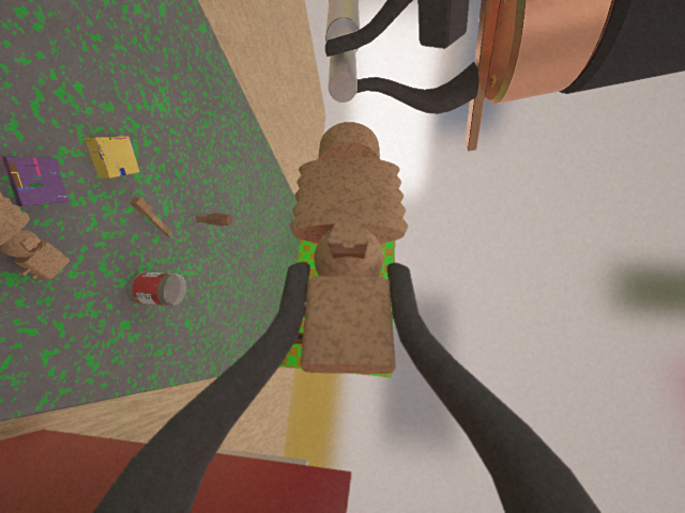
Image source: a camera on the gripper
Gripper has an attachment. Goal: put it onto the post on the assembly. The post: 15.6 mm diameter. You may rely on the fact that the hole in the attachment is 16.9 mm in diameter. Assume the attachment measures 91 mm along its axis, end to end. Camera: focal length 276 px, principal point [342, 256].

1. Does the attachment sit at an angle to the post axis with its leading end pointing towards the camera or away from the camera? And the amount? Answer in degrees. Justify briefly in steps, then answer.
Leading end at [349, 149]
50 mm back along its center line: [348, 241]
If it were straight, that would be at [350, 240]
The difference has a component of 0.8 px away from the camera
At about 1.73 px/mm, that's 0.8 / 1.73 = 0.5 mm
Its rear end leans asin(0.5 / 50) = 1° that way, so its leading end points towards the camera
So: towards, 1°

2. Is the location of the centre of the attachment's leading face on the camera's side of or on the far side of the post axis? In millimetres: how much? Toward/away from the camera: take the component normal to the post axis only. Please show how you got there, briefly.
Leading end at [349, 149], post at [342, 87]
Gap along the axis ≈ 48.4 mm
Pushed straight on, it lands at [348, 93]
Its miss has a component of 6.0 px away from the camera
Scale that way ≈ 1.97 px/mm
Offset = 6.0 / 1.97 = 3.0 mm
So: far side, 3.0 mm

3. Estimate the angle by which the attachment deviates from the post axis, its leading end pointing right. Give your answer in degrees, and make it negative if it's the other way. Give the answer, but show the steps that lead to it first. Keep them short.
Leading end at [349, 149]
50 mm back along its center line: [348, 241]
If it were straight, that would be at [350, 240]
The difference has a component of 2.0 px left
At about 2.92 px/mm, that's 2.0 / 2.92 = 0.7 mm
Its rear end leans asin(0.7 / 50) = 1° that way, so its leading end points right
So: 1
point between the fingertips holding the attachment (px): [348, 267]
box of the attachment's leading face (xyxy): [319, 121, 379, 173]
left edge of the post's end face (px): [328, 87]
